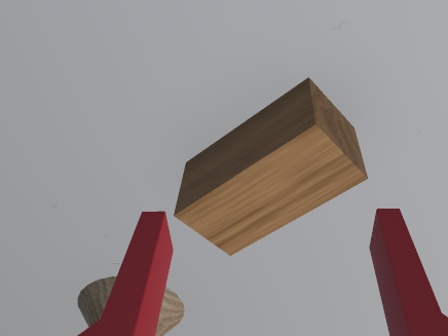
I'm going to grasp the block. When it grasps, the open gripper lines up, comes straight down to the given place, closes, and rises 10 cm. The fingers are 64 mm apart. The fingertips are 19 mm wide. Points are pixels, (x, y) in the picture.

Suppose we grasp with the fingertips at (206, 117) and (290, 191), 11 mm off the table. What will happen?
It's held firmly, and lifts cleanly.
